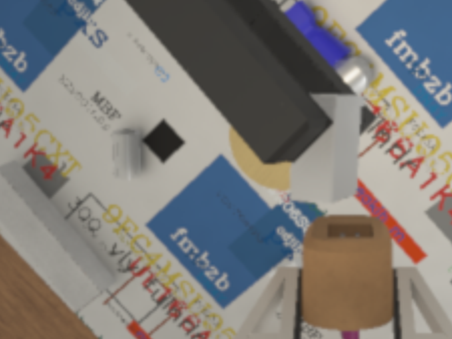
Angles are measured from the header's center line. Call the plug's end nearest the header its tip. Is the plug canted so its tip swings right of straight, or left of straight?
Left

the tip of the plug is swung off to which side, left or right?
left

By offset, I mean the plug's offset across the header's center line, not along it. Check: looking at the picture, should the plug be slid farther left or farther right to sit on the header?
Farther right

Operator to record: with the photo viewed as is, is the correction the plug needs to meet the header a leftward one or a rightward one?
Rightward

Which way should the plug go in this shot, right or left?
It should go right.

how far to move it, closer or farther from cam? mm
farther, 4.5 mm

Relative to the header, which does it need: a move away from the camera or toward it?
away
